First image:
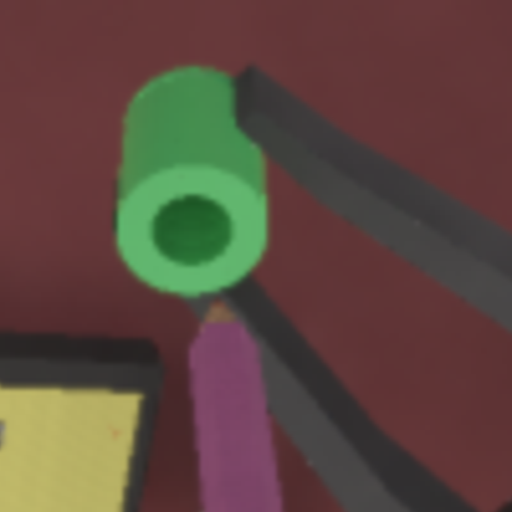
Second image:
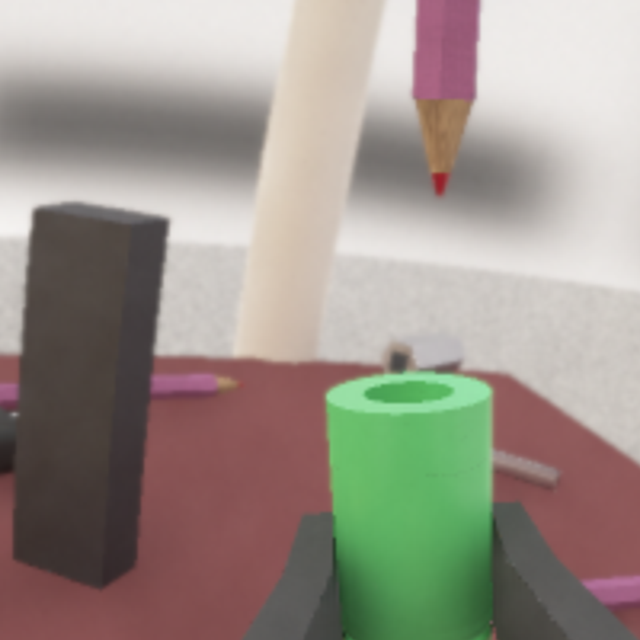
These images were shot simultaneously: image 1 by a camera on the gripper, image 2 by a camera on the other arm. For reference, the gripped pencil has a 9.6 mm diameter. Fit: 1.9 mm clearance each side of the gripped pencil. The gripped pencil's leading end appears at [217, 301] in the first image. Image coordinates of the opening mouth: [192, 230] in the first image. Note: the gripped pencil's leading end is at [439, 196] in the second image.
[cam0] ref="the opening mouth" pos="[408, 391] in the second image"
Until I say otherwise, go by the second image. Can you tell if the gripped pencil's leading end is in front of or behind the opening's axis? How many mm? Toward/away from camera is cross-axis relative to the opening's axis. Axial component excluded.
0 mm
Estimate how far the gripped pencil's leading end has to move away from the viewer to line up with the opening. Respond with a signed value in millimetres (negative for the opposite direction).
0
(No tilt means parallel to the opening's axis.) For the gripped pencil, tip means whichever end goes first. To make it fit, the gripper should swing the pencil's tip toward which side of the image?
Right
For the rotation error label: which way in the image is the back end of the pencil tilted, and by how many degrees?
Right, 3.4°
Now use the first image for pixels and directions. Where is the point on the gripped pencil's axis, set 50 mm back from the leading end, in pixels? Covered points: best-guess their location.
[240, 488]
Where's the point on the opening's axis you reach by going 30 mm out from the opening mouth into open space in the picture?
[192, 325]
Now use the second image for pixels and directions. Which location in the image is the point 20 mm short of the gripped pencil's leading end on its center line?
[446, 58]
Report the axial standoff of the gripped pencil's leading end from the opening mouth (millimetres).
29 mm
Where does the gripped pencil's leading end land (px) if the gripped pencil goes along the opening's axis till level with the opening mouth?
[443, 390]
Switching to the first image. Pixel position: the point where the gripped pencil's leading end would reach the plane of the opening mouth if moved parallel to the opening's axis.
[215, 211]
